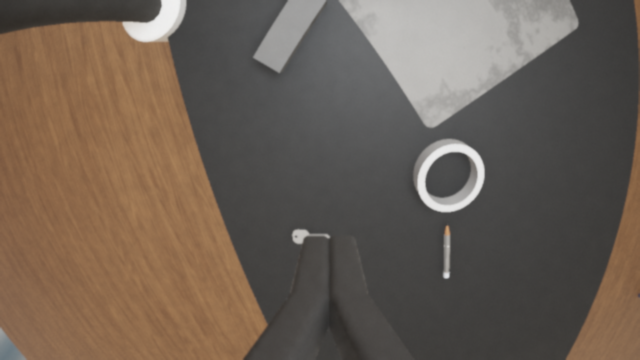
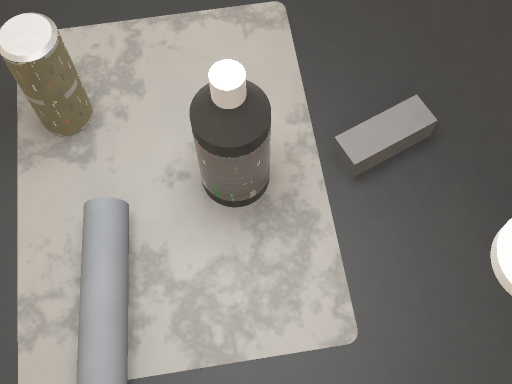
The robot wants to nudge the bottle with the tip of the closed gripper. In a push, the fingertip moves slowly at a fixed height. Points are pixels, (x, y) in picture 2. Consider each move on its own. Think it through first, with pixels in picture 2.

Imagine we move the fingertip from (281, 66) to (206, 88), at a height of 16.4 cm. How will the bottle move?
Center of mass: (232, 141)
The push is 16.4 cm up, and the edge of the base is 3.4 cm past the center of mass.
Tipping takes table friction over about 0.2, and most tables have more.
Answer: It starts to tip over.

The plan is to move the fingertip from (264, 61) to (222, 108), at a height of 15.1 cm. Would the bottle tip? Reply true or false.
Center of mass: (232, 141)
The push is 15.1 cm up, and the edge of the base is 3.4 cm past the center of mass.
Tipping takes table friction over about 0.2, and most tables have more.
Answer: true
